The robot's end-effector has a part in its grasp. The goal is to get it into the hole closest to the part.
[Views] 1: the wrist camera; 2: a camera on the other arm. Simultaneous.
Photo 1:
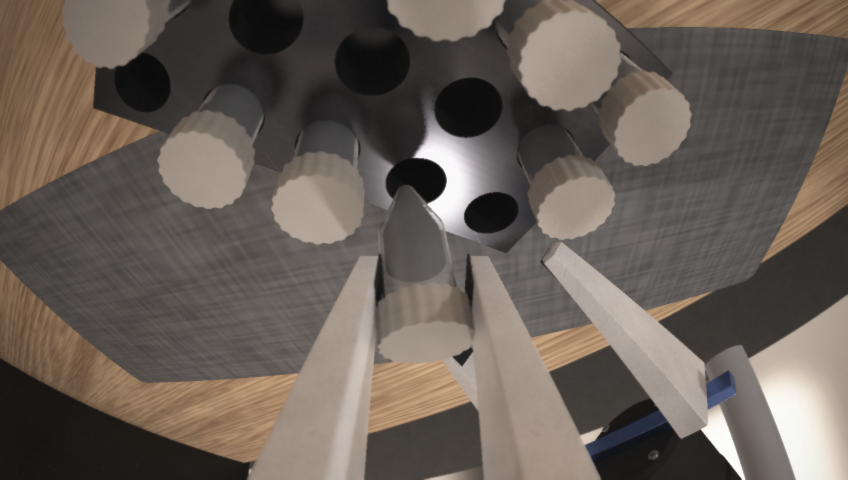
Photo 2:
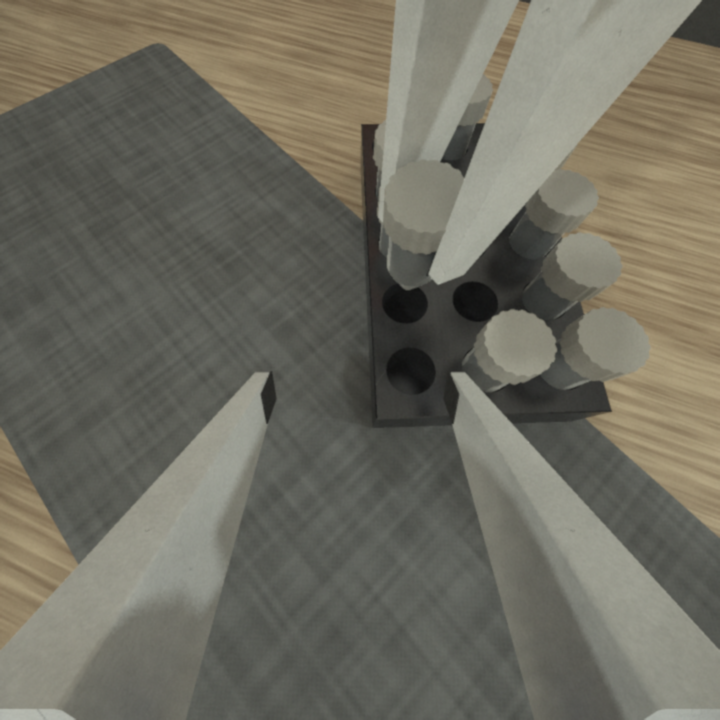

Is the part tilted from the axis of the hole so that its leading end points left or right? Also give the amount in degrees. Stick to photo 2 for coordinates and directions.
right, 1°
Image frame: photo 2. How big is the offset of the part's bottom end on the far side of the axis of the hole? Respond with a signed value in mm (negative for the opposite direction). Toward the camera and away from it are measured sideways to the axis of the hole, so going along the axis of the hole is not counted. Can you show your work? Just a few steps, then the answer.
Photo 2: leading end at x=407, y=284, hole at x=404, y=302
Photo 1: leading end at x=405, y=190, hole at x=416, y=183
Let g be the gap along the axis, d the offset away from photo 2's camera, and s the offset to the right in photo 2
s ≈ -1.2 mm
In photo 2 it looks 8.7 mm out along the axis: 0.5 g + 0.86 d + 0.01 s = 8.7
In photo 1 it looks 2.2 mm out along the axis: 0.62 g - 0.63 d - 0.47 s = 2.2
Solving: g = 8.1 mm, d = 5.4 mm
So: 5.4
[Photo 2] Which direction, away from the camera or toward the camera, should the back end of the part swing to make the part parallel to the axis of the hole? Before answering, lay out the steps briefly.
If it were straight, the part would be seen about 33° from end-on
It's seen about 28° from end-on
Its back end leans 33 - 28 = 5° toward the camera, so its leading end points away from the camera
So: away
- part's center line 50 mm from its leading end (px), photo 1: x=423, y=312
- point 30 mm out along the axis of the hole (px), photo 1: x=422, y=239
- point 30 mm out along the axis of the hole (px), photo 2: x=415, y=267
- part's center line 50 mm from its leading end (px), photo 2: x=423, y=216
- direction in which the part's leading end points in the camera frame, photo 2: [0.04, 0.25, 0.97]
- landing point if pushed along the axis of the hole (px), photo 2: x=405, y=293
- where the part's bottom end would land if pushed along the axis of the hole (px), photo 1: x=404, y=176
